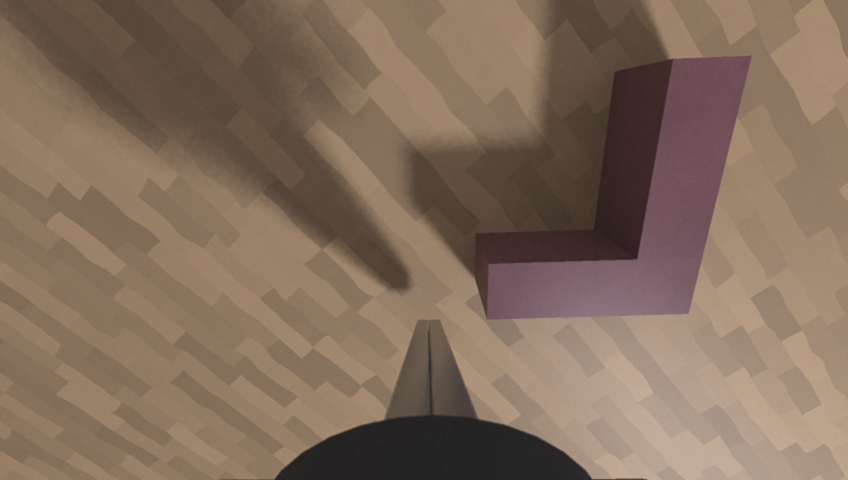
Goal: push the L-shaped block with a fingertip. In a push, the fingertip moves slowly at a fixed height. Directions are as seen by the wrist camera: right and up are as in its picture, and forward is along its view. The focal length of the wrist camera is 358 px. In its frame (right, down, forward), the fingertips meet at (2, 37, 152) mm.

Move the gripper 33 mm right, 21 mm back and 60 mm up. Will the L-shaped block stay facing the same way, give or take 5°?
No.
